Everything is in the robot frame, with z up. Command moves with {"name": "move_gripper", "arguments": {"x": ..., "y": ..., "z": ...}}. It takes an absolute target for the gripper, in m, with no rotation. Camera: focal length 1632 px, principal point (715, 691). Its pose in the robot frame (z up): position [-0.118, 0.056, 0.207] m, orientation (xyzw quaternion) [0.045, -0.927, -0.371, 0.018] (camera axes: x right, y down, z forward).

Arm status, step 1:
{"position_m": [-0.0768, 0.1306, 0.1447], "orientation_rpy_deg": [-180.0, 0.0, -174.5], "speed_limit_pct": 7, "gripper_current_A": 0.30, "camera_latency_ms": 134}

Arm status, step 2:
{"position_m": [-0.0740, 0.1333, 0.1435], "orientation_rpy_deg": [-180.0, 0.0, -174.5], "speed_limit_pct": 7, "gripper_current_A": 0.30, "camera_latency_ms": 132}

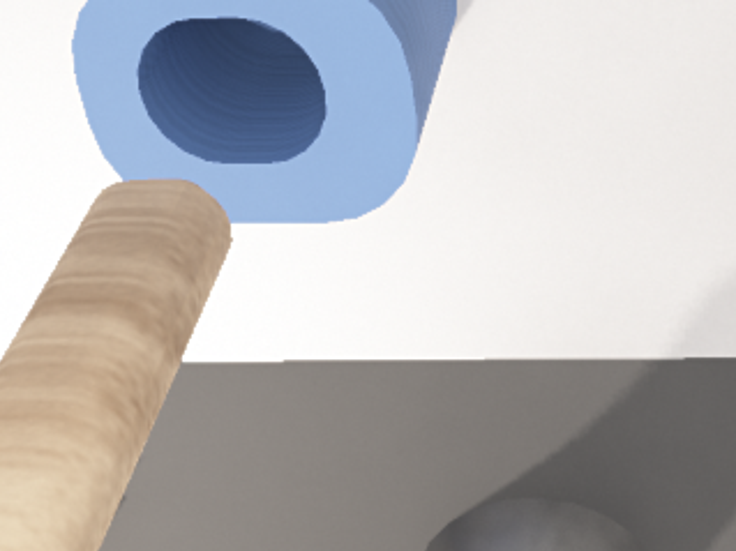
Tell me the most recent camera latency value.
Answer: 132 ms
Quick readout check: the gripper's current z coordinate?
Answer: 0.1435 m
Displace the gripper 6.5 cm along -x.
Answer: {"name": "move_gripper", "arguments": {"x": -0.1390, "y": 0.1333, "z": 0.1435}}
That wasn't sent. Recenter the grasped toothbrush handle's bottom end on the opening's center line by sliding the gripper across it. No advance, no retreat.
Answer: {"name": "move_gripper", "arguments": {"x": -0.0750, "y": 0.1319, "z": 0.1435}}
